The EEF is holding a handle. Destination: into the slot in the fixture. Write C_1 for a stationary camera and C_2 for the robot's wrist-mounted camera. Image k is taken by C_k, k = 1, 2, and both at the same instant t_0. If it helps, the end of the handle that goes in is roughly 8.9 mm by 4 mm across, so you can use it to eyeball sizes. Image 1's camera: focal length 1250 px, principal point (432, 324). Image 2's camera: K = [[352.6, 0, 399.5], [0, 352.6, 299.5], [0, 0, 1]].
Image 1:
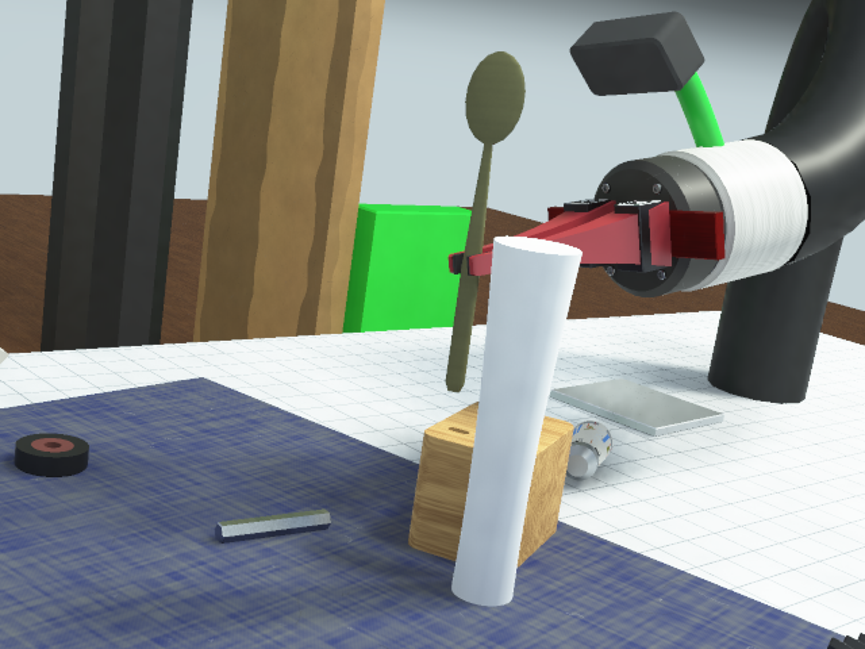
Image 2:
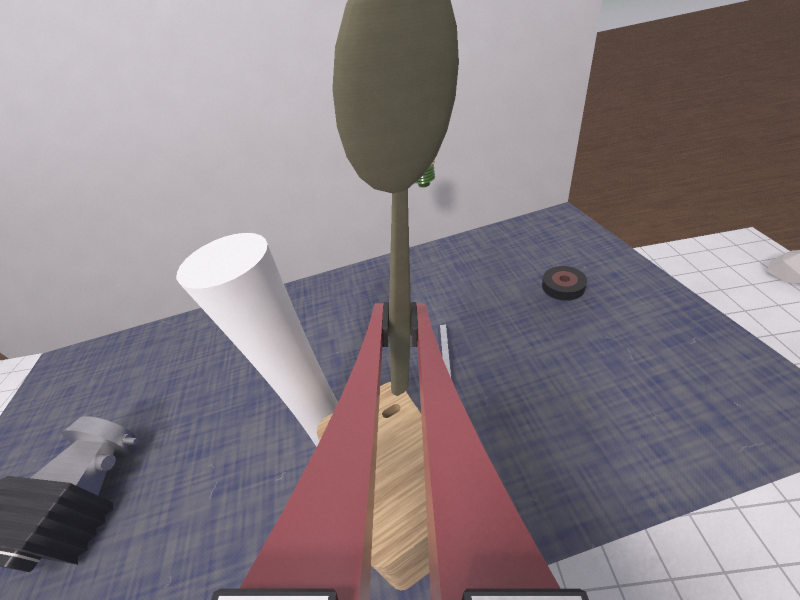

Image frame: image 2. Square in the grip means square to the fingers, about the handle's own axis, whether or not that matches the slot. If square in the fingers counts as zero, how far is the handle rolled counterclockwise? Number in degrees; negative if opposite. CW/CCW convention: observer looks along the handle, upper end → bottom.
30
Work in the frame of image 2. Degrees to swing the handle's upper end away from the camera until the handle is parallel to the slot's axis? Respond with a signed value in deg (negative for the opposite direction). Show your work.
Bottom at (399, 392)
50 mm back along its center line: (399, 334)
If it were straight, that would be at (378, 322)
The difference has a component of 15.8 px toward the camera
At about 1.9 px/mm, that's 15.8 / 1.9 = 8.3 mm
Its upper end leans asin(8.3 / 50) = 10° that way, so its bottom points away from the camera
Final answer: 10
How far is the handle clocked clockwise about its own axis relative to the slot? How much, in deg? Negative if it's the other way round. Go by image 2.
-1
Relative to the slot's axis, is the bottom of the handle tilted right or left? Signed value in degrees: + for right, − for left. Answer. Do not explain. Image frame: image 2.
-7
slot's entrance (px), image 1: (458, 430)
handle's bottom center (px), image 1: (453, 391)
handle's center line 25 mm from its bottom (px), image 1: (461, 336)
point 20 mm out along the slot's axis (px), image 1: (465, 387)
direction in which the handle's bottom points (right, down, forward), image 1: [-0.14, 0.99, 0.01]
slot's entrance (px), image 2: (391, 410)
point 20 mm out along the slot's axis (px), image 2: (383, 389)
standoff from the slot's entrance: 15.9 mm
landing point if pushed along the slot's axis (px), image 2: (405, 409)
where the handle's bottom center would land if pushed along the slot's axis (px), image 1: (448, 425)
